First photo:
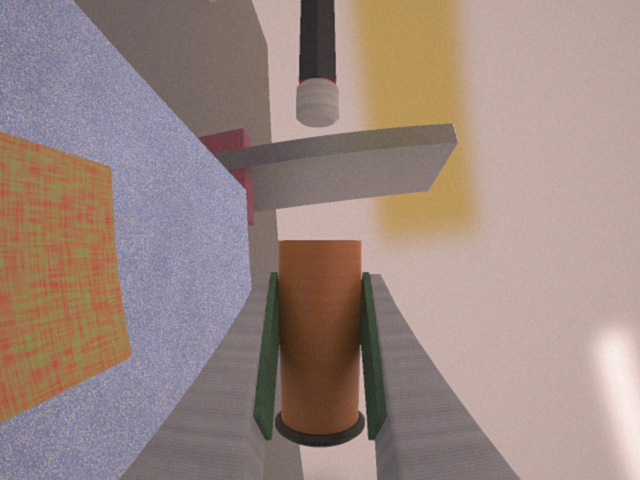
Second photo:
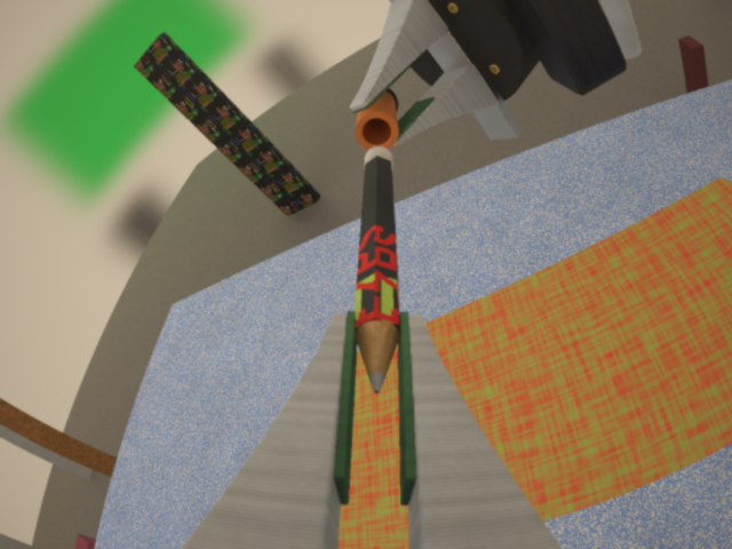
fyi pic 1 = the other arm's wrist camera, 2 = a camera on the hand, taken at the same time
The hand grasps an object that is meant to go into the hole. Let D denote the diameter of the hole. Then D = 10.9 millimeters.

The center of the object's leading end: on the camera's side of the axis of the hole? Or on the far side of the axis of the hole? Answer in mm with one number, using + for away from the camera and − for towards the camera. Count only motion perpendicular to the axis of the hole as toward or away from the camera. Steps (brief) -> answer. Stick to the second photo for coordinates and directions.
The second photo: leading end at (378, 157), hole at (376, 132)
The first photo: leading end at (317, 122), hole at (319, 240)
Let g be the gap along the axis, d the offset away from the second photo's camera, and s the offset to the right in the second photo
s ≈ 0.9 mm
In the second photo it looks 8.2 mm out along the axis: 0.34 g + 0.94 d - 0.01 s = 8.2
In the first photo it looks 24.2 mm out along the axis: 1.0 g - 0.01 d + 0.01 s = 24.2
Solving: g = 24.2 mm, d = 0.0 mm
=> 0.0
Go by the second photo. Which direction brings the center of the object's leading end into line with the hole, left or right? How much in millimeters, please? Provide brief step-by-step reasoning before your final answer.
Leading end at (378, 157), hole at (376, 132)
Gap along the axis ≈ 24.2 mm
Pushed straight in, it lands at (379, 132)
Its miss has a component of 2.3 px right
Scale that way ≈ 2.67 px/mm
Offset = 2.3 / 2.67 = 0.9 mm
=> left, 0.9 mm
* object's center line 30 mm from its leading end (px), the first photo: (317, 8)
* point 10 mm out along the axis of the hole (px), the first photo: (319, 190)
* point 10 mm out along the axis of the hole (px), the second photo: (376, 142)
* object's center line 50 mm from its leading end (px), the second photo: (378, 251)
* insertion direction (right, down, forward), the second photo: [0.03, -0.65, 0.76]
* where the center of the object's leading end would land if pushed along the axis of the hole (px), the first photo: (317, 240)
